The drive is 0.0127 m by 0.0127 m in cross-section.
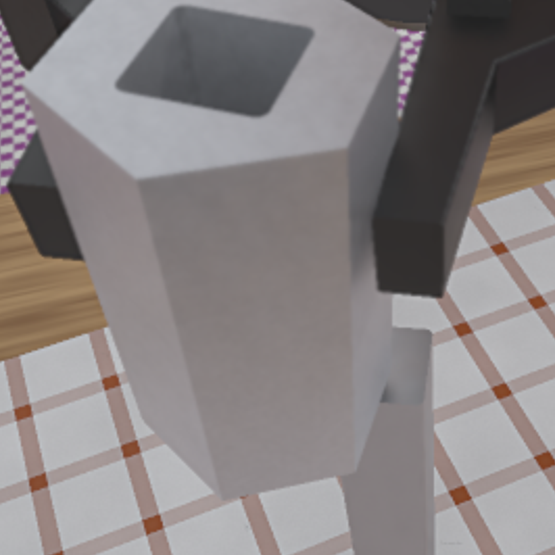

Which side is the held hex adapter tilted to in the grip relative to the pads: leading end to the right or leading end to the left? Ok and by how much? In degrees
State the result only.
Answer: Left, 4°

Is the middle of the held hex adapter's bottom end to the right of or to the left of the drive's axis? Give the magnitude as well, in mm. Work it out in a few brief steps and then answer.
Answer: Leading end at (269, 396), drive at (380, 362)
Gap along the axis ≈ 2.4 mm
Pushed straight on, it lands at (272, 407)
Its miss has a component of 113.7 px to the left
Scale that way ≈ 7.74 px/mm
Offset = 113.7 / 7.74 = 14.7 mm
So: Left, 14.7 mm

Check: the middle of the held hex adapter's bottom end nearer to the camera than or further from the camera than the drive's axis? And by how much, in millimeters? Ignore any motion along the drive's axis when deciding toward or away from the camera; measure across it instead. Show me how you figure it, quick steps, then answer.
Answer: Leading end at (269, 396), drive at (380, 362)
Gap along the axis ≈ 2.4 mm
Pushed straight on, it lands at (272, 407)
Its miss has a component of 25.8 px nearer to the camera
Scale that way ≈ 6.15 px/mm
Offset = 25.8 / 6.15 = 4.2 mm
So: Nearer, 4.2 mm

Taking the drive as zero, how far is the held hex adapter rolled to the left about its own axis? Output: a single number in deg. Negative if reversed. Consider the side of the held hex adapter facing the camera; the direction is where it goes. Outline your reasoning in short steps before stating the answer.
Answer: Across its leading end, its midline runs from (169, 372) to (373, 421)
Matched to the drive, that would run from (163, 383) to (376, 408)
So it's rolled about 8° to the left
So: +8

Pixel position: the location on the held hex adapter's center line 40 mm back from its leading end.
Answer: (230, 137)

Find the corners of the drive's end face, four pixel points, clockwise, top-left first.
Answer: (340, 323), (433, 329), (423, 406), (324, 398)

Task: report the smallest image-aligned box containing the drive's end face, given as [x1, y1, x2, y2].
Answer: [324, 323, 433, 406]

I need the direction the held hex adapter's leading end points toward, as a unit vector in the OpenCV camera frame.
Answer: [-0.03, 0.60, 0.80]

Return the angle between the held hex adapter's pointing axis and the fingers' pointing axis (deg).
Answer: 90°
